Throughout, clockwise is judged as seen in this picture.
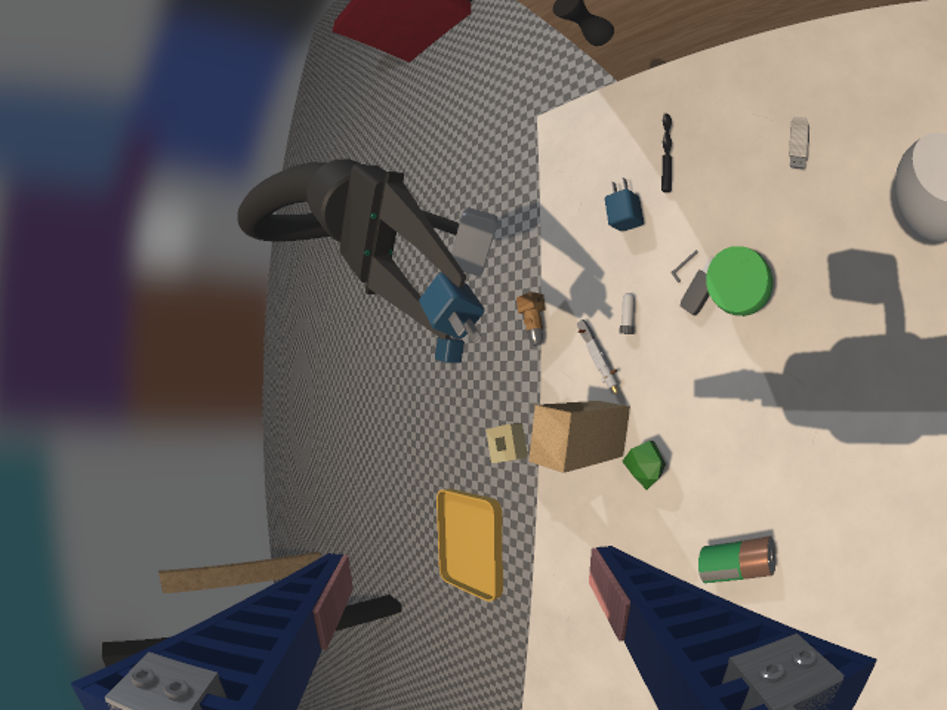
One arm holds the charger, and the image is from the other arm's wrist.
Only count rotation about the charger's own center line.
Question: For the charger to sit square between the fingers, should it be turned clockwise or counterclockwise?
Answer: counterclockwise
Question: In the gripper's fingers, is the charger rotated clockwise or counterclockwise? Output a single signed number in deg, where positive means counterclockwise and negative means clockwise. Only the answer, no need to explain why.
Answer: -23
